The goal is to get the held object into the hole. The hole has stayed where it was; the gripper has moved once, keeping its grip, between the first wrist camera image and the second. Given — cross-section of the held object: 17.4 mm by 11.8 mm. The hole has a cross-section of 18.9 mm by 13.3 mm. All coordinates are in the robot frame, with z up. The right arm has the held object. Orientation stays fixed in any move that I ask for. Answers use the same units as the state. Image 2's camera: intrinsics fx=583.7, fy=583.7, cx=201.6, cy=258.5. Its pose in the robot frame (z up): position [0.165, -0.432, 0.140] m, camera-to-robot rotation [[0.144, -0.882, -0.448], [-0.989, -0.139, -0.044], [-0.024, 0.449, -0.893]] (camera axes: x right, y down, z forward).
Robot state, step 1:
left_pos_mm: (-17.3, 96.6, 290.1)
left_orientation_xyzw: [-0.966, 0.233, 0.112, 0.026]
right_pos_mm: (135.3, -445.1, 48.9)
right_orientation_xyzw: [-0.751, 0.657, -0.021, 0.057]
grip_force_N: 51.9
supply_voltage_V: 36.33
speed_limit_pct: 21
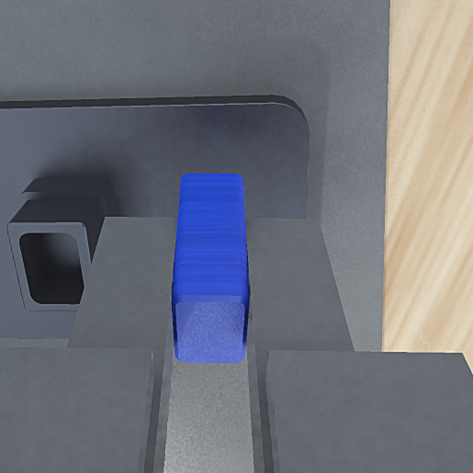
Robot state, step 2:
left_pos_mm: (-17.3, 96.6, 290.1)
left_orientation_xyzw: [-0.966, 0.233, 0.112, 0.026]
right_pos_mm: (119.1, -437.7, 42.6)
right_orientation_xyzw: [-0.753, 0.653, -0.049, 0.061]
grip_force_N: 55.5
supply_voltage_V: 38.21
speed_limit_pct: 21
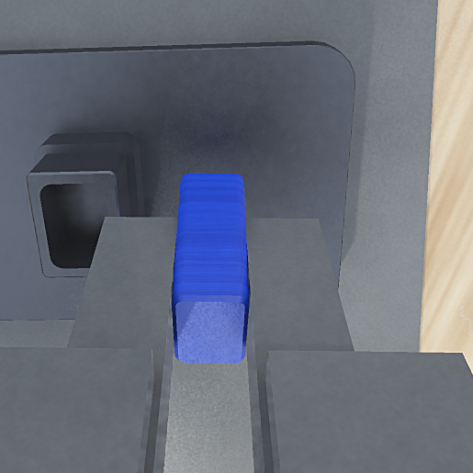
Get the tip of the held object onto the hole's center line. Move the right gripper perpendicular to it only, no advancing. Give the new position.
(109.3, -411.2, 42.6)
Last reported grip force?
55.5 N
